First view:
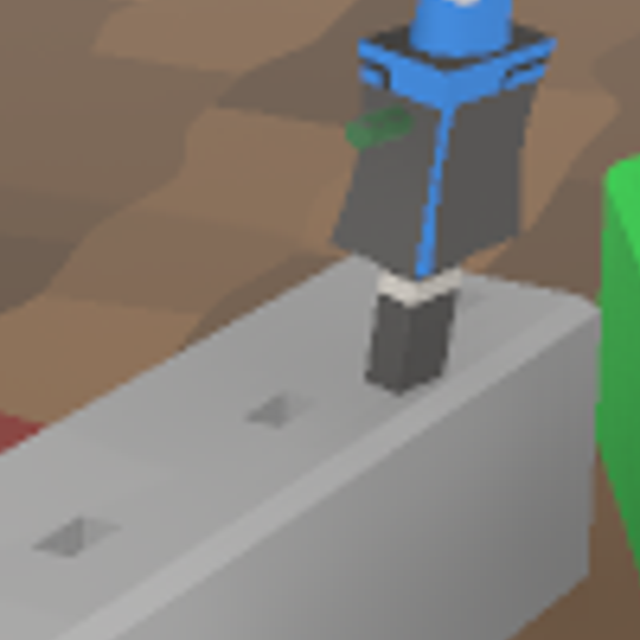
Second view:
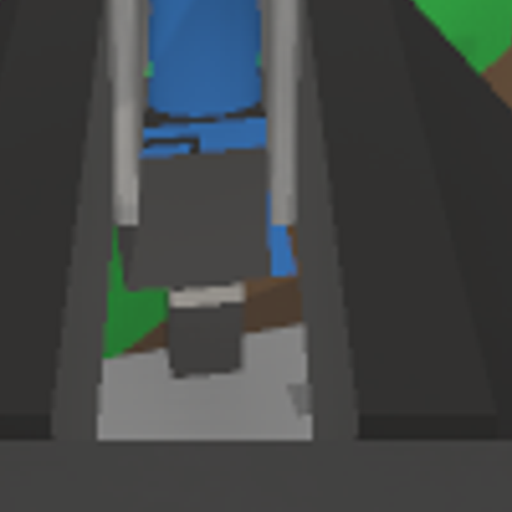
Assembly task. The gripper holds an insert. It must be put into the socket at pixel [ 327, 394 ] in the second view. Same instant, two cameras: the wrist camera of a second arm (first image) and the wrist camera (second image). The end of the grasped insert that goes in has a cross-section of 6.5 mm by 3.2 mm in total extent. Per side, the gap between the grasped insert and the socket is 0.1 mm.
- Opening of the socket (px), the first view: [282, 409]
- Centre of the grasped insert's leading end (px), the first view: [404, 378]
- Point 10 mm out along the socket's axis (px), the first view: [282, 284]
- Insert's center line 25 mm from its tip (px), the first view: [453, 73]
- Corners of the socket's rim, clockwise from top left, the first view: [240, 418], [284, 391], [322, 400], [279, 427]
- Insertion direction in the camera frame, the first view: [-0.04, 0.87, 0.48]
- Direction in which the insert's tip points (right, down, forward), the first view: [-0.17, 0.84, 0.51]
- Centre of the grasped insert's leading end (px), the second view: [204, 363]
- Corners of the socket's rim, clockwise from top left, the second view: [285, 385], [355, 372], [369, 402], [297, 416]
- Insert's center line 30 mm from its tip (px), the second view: [204, 72]
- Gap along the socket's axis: 0 mm
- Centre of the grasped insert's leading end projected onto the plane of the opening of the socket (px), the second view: [204, 366]
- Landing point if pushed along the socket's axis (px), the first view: [404, 383]
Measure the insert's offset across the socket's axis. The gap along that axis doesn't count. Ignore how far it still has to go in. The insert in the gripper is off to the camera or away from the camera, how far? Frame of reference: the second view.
Away from the camera, 1 mm.
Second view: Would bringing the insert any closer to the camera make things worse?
No
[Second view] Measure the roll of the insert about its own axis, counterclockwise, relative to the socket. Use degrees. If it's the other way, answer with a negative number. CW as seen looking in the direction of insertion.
-6
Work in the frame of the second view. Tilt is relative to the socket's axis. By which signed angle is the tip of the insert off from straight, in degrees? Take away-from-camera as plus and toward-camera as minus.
-7°
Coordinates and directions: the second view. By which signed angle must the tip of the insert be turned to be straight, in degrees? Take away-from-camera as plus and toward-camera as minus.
+7°
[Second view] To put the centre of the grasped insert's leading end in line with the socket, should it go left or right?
Right
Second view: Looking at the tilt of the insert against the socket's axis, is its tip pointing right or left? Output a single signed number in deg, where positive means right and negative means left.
4
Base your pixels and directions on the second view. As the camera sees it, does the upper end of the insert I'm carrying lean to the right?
No
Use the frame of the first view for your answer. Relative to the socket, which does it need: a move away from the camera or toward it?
toward
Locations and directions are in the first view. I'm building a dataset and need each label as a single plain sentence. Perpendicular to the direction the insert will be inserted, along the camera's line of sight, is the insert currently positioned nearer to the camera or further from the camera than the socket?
It is positioned further from the camera.
